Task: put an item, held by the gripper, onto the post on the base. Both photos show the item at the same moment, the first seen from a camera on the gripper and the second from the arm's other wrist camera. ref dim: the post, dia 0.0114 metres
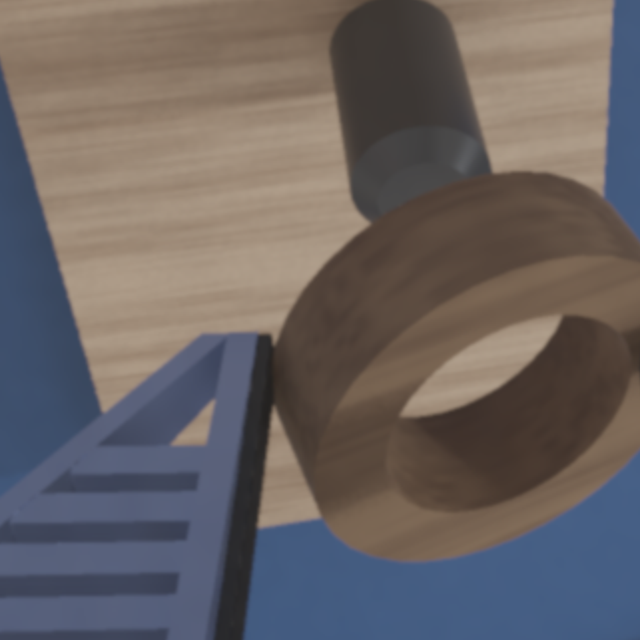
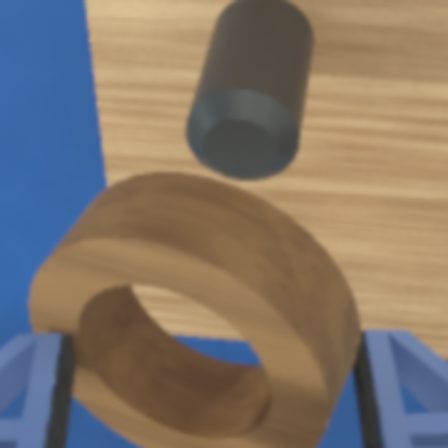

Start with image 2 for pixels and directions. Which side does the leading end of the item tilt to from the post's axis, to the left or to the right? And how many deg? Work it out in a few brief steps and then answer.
Leading end at [215, 292]
10 mm back along its center line: [164, 378]
If it were straight, that would be at [196, 384]
The difference has a component of 31.9 px to the left
At about 12.71 px/mm, that's 31.9 / 12.71 = 2.5 mm
Its rear end leans asin(2.5 / 10) = 14° that way, so its leading end points to the right
Final answer: 14° right
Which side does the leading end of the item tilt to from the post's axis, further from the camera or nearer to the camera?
Nearer
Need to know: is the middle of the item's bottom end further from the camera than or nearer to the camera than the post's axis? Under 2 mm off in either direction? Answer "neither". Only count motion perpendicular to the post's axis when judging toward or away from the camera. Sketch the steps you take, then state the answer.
Image 2: leading end at [215, 292], post at [239, 149]
Image 1: leading end at [457, 324], post at [425, 198]
Let g be the gap along the axis, d the offset away from image 2's camera, and s the offset to the right in image 2
s ≈ 0.5 mm
In image 2 it looks 12.5 mm out along the axis: 0.63 g + 0.78 d = 12.5
In image 1 it looks 8.7 mm out along the axis: 0.68 g - 0.7 d - 0.21 s = 8.7
Solving: g = 16.1 mm, d = 3.0 mm
Final answer: Further
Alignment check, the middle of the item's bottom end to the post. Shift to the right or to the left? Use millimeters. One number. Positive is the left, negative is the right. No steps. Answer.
0.5
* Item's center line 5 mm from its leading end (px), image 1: [488, 376]
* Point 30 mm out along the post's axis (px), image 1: [494, 527]
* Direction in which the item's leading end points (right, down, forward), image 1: [-0.43, -0.56, 0.71]
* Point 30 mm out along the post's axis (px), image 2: [185, 398]
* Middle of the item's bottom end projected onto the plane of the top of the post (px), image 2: [239, 174]
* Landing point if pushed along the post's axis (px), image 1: [423, 168]
